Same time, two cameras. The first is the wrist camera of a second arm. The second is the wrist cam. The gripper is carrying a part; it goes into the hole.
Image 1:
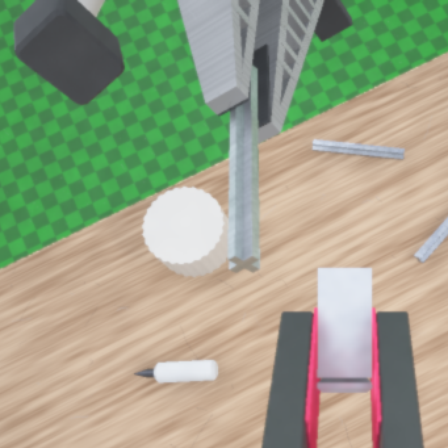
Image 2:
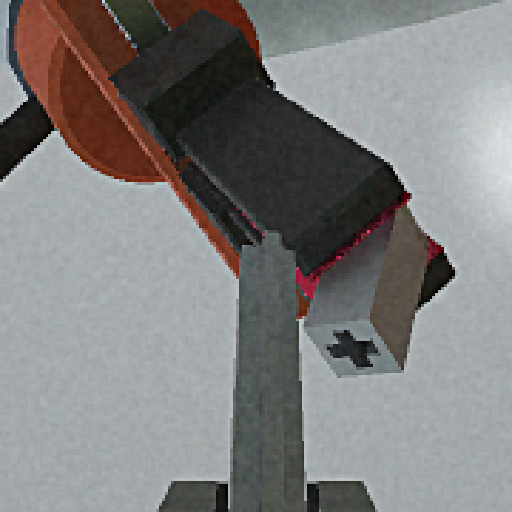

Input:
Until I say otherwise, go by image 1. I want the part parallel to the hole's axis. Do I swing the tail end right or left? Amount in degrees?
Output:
right, 3°
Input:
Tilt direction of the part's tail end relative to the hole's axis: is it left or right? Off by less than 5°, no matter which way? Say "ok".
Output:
ok
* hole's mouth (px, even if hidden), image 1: [345, 272]
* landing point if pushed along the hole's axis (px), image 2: [270, 246]
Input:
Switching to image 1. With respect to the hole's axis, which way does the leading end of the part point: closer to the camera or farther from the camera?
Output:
closer
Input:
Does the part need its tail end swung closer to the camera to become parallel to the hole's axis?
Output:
yes
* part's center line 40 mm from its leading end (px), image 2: [267, 463]
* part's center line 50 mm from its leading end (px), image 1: [244, 111]
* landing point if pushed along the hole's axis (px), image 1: [244, 271]
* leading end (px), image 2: [267, 254]
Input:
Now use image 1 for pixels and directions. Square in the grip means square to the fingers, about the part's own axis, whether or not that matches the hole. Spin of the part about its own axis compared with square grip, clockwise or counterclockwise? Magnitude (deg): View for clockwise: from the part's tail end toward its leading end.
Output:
clockwise, 9°
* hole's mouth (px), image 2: [352, 349]
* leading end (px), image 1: [244, 264]
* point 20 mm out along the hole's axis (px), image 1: [345, 190]
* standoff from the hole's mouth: 1.6 mm
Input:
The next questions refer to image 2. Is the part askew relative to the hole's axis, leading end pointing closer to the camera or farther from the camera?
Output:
farther
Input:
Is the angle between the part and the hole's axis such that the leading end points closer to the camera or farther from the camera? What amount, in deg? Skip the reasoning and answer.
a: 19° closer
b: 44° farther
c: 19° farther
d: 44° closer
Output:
c
